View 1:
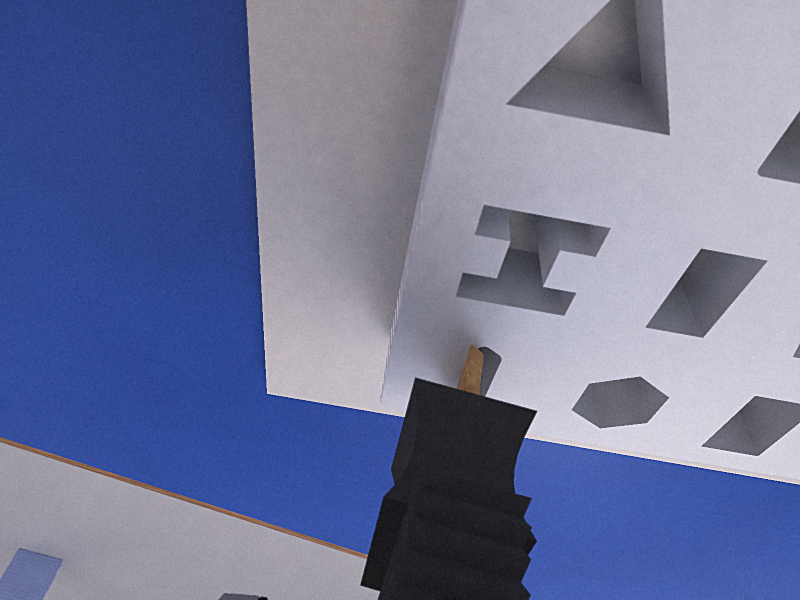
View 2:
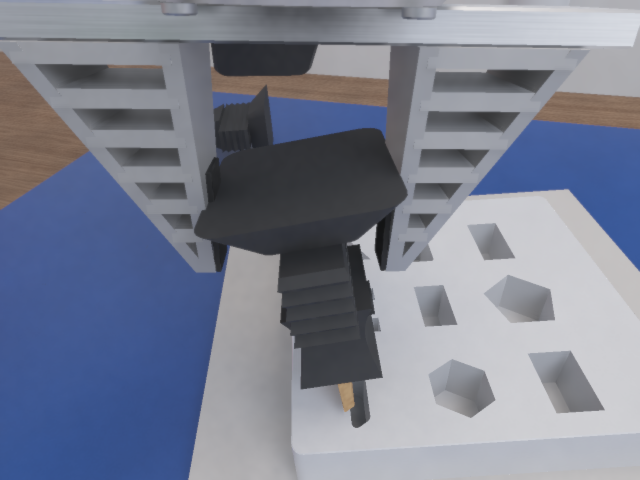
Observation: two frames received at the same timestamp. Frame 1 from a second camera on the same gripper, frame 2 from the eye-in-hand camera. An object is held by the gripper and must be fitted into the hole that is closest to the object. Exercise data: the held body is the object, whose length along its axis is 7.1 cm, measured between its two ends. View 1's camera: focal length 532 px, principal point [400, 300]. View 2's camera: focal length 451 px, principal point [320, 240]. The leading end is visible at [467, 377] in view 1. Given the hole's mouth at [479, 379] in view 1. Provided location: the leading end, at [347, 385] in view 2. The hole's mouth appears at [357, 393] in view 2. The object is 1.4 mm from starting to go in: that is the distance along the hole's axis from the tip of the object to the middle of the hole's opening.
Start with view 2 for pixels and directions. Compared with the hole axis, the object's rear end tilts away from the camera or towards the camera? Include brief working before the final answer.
Leading end at [347, 385]
50 mm back along its center line: [317, 250]
If it were straight, that would be at [344, 262]
The difference has a component of 14.7 px away from the camera
At about 2.78 px/mm, that's 14.7 / 2.78 = 5.3 mm
Its rear end leans asin(5.3 / 50) = 6° that way, so its leading end points towards the camera
Answer: away

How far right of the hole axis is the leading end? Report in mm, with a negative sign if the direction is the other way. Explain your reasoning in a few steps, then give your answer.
Leading end at [347, 385], hole at [357, 393]
Gap along the axis ≈ 1.4 mm
Pushed straight in, it lands at [347, 388]
Its miss has a component of 10.4 px left
Scale that way ≈ 3.32 px/mm
Offset = 10.4 / 3.32 = 3.1 mm
Answer: -3.1

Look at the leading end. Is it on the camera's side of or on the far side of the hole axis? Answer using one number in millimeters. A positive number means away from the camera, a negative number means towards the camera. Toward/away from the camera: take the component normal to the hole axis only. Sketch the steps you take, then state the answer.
View 2: leading end at [347, 385], hole at [357, 393]
View 1: leading end at [467, 377], hole at [479, 379]
Let g be the gap along the axis, d the offset away from view 2's camera, and s the offset to the right in view 2
s ≈ -3.1 mm
In view 2 it looks 2.1 mm out along the axis: 0.53 g + 0.85 d + 0.02 s = 2.1
In view 1 it looks -0.5 mm out along the axis: 0.79 g - 0.57 d + 0.2 s = -0.5
Solving: g = 1.4 mm, d = 1.7 mm
Answer: +1.7

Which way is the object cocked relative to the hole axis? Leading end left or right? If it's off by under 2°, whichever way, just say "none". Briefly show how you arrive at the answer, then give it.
Leading end at [347, 385]
50 mm back along its center line: [317, 250]
If it were straight, that would be at [344, 262]
The difference has a component of 28.5 px left
At about 4.2 px/mm, that's 28.5 / 4.2 = 6.8 mm
Its rear end leans asin(6.8 / 50) = 8° that way, so its leading end points right
Answer: right
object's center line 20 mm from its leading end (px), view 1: [455, 453]
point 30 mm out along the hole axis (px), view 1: [479, 516]
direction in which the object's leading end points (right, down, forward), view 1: [0.21, -0.58, 0.79]
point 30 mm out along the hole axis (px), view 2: [358, 328]
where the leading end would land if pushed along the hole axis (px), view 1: [467, 371]

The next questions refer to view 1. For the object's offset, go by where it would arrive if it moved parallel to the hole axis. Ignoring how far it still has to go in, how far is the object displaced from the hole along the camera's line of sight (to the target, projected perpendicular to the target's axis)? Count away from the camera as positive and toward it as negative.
-2.6 mm

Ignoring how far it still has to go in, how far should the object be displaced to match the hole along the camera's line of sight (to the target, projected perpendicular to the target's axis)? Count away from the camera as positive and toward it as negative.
+2.6 mm
